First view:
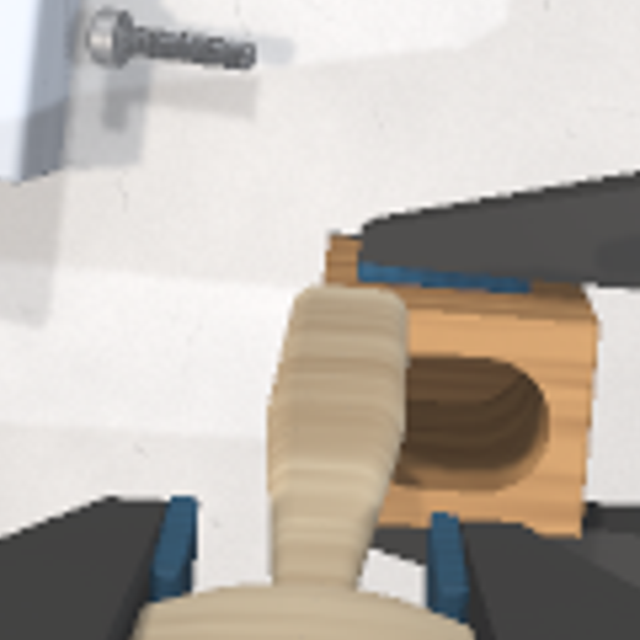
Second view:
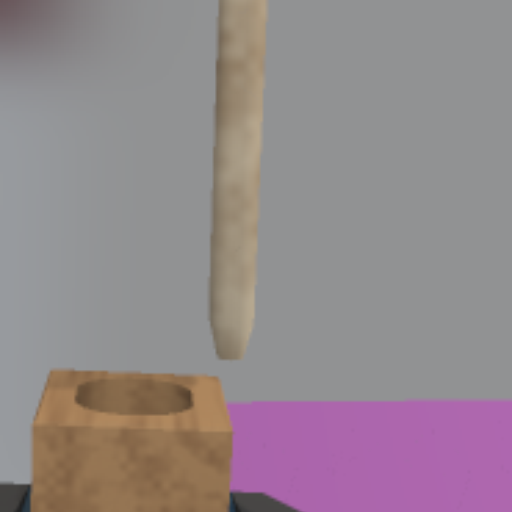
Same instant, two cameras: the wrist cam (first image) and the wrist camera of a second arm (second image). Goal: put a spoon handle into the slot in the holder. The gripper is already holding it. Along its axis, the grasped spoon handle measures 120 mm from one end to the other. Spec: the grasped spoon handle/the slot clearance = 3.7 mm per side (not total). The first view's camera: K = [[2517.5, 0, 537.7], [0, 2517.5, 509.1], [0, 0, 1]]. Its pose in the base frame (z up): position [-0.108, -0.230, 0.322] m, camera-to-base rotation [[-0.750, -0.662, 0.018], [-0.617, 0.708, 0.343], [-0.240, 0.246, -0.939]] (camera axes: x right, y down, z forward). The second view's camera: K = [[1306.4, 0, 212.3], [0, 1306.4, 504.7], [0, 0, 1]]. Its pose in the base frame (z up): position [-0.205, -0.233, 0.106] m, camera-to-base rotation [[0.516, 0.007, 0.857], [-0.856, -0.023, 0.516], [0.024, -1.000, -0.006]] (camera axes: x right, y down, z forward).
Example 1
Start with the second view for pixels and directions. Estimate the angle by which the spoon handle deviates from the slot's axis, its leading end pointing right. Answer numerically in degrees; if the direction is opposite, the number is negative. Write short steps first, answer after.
Leading end at [229, 355]
30 mm back along its center line: [239, 69]
If it were straight, that would be at [245, 70]
The difference has a component of 5.7 px left
At about 9.63 px/mm, that's 5.7 / 9.63 = 0.6 mm
Its back end leans asin(0.6 / 30) = 1° that way, so its leading end points right
So: 1
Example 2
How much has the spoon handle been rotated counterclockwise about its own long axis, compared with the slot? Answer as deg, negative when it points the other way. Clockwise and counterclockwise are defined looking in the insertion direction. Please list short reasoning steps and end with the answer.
Across its leading end, its midline runs from [216, 355] to [241, 355]
Matched to the slot, that would run from [216, 355] to [241, 355]
So it's rolled about 0°
So: 0
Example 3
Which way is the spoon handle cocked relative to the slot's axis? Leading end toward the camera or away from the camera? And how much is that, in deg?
toward, 1°
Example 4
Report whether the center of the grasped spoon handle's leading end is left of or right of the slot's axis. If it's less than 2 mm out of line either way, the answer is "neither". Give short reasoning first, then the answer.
Leading end at [229, 355], slot at [134, 395]
Gap along the axis ≈ 2.8 mm
Pushed straight in, it lands at [227, 380]
Its miss has a component of 92.7 px right
Scale that way ≈ 9.3 px/mm
Offset = 92.7 / 9.3 = 10.0 mm
So: right
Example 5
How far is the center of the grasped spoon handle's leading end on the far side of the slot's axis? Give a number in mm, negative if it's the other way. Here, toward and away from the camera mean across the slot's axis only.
9.8
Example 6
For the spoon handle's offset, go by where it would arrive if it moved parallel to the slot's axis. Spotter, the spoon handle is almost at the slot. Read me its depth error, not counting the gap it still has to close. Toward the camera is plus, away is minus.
-9.8 mm
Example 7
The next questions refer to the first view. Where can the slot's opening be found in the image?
[452, 423]
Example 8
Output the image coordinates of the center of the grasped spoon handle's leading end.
[350, 305]
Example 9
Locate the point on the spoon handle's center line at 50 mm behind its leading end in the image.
[330, 462]
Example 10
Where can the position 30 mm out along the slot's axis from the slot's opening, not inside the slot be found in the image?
[463, 516]
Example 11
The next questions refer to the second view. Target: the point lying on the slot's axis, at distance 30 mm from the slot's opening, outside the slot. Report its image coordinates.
[145, 93]
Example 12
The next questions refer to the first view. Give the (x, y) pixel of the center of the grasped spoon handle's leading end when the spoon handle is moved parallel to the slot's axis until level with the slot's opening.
[351, 298]
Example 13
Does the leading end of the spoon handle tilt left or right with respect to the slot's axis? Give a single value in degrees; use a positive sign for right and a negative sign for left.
1
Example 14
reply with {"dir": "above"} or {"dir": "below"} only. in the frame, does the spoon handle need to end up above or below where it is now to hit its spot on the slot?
{"dir": "below"}
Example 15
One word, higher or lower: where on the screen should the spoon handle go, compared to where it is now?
lower
